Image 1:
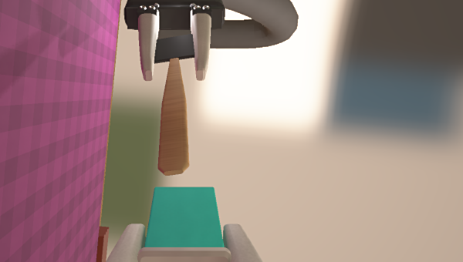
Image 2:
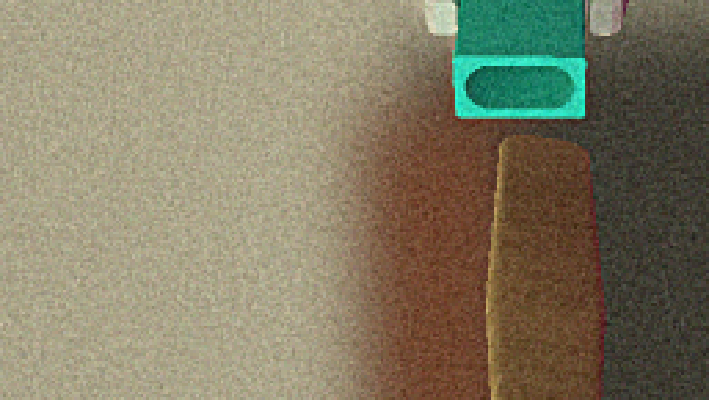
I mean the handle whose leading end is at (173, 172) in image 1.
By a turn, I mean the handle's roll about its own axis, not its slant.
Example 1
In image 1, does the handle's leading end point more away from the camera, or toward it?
toward

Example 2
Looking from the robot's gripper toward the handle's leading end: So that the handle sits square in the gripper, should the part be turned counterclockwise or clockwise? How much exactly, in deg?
counterclockwise, 9 degrees

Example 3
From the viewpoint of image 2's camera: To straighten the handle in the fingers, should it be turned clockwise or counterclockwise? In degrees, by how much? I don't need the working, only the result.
counterclockwise, 9 degrees

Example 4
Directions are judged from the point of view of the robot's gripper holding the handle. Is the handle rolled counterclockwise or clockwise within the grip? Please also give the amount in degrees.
clockwise, 9 degrees

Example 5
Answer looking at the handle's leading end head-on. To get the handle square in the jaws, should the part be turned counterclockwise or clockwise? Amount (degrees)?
clockwise, 9 degrees
